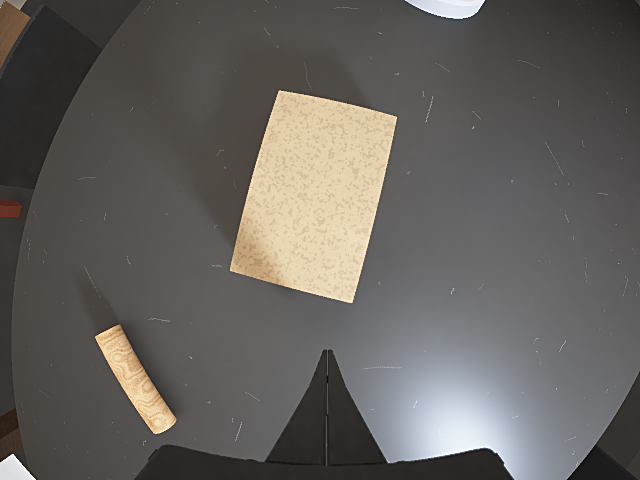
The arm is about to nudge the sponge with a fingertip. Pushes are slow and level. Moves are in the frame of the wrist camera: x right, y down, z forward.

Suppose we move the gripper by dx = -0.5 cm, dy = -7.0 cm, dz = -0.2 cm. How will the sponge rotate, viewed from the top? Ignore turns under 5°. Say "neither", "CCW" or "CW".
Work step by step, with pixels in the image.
The push goes from (327, 354) to (318, 229).
In the image, it goes mostly up.
The center of mass is at (315, 194).
The push's line passes through the center of mass.
Pushing up, through the center of mass, slides it with almost no turn.
Answer: neither
